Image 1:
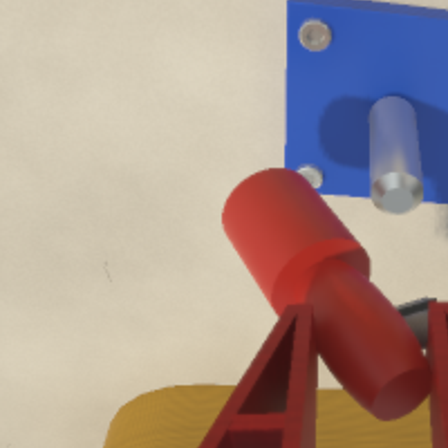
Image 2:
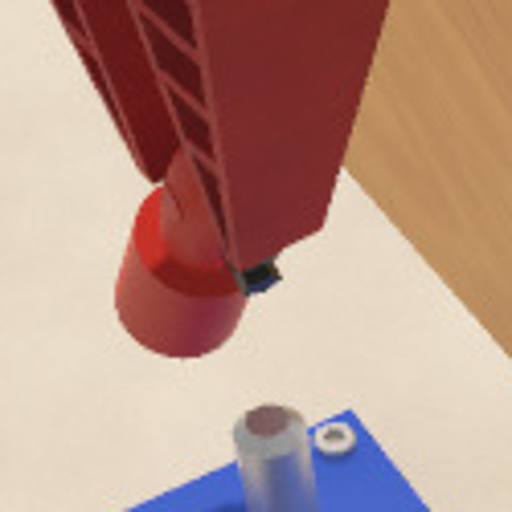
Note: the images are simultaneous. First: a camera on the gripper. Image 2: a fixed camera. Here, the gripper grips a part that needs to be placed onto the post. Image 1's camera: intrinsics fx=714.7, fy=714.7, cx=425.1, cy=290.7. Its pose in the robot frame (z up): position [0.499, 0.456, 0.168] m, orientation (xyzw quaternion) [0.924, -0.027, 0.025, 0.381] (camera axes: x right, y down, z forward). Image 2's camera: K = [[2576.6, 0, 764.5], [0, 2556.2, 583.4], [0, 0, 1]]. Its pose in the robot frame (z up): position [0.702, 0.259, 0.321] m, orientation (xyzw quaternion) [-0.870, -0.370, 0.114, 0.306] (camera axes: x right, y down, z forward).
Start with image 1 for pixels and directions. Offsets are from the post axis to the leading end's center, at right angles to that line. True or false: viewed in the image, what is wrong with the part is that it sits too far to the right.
False
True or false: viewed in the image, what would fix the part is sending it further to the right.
True
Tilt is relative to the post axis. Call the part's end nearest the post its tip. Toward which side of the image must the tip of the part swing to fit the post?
Right
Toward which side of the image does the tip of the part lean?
Left
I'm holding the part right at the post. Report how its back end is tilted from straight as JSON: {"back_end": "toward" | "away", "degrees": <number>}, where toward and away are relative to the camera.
{"back_end": "toward", "degrees": 4}
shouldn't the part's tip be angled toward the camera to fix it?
yes
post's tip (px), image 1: [397, 200]
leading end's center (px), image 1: [269, 210]
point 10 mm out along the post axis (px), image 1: [399, 236]
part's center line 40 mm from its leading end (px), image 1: [378, 360]
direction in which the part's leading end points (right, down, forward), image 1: [-0.52, -0.60, 0.61]
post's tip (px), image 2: [267, 420]
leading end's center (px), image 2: [178, 301]
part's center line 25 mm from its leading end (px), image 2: [205, 226]
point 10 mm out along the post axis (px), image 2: [258, 369]
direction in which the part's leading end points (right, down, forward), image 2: [-0.34, 0.28, 0.90]
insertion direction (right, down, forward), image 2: [-0.03, 0.62, 0.79]
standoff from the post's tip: 4 mm
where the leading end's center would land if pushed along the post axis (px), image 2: [182, 321]
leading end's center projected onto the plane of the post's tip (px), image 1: [271, 196]
